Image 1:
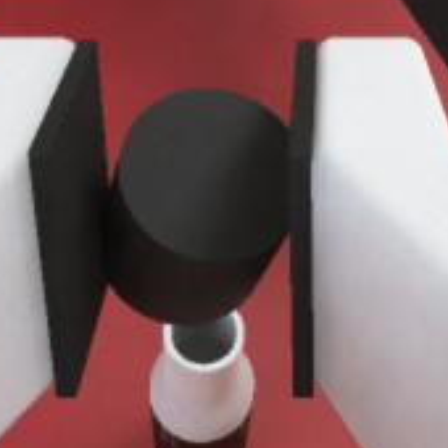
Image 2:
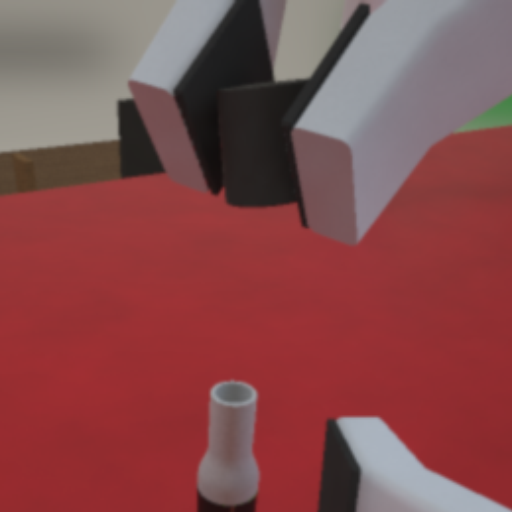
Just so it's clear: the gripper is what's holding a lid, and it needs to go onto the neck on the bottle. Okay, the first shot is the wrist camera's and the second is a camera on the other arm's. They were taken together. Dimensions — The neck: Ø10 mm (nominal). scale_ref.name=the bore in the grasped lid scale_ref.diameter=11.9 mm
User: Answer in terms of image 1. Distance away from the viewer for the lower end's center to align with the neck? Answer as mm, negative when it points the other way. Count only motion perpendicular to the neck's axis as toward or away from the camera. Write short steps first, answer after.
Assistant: Image 1: lower end at (181, 246), neck at (204, 332)
Image 2: lower end at (271, 198), neck at (233, 392)
Let g be the gap along the axis, d the offset away from image 1's camera, and s the offset to the right in image 1
s ≈ -2.5 mm
In image 1 it looks 8.3 mm out along the axis: 0.32 g + 0.95 d + 0.02 s = 8.3
In image 2 it looks 35.0 mm out along the axis: 0.85 g - 0.45 d + 0.26 s = 35.0
Solving: g = 39.5 mm, d = -4.5 mm
Final answer: 4.5

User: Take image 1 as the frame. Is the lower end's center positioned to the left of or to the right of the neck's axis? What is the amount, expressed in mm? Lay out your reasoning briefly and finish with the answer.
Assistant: Lower end at (181, 246), neck at (204, 332)
Gap along the axis ≈ 39.4 mm
Pushed straight on, it lands at (183, 366)
Its miss has a component of 20.5 px to the left
Scale that way ≈ 8.14 px/mm
Offset = 20.5 / 8.14 = 2.5 mm
Final answer: 2.5 mm left

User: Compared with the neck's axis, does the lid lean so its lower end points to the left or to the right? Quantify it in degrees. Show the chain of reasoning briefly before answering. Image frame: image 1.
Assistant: Lower end at (181, 246)
10 mm back along its center line: (199, 206)
If it were straight, that would be at (181, 204)
The difference has a component of 18.0 px to the right
At about 11.11 px/mm, that's 18.0 / 11.11 = 1.6 mm
Its upper end leans asin(1.6 / 10) = 9° that way, so its lower end points to the left
Final answer: 9° left

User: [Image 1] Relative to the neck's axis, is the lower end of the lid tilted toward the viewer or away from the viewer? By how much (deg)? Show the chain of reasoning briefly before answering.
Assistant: Lower end at (181, 246)
10 mm back along its center line: (199, 206)
If it were straight, that would be at (181, 204)
The difference has a component of 0.7 px toward the viewer
At about 10.12 px/mm, that's 0.7 / 10.12 = 0.1 mm
Its upper end leans asin(0.1 / 10) = 1° that way, so its lower end points away from the viewer
Final answer: 1° away
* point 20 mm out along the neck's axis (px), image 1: (206, 275)
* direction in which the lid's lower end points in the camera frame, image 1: [-0.26, 0.42, 0.87]
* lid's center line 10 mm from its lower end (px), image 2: (268, 135)
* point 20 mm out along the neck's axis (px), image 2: (239, 305)
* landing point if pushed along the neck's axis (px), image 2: (254, 388)

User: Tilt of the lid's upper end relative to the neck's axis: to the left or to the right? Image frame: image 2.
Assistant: left
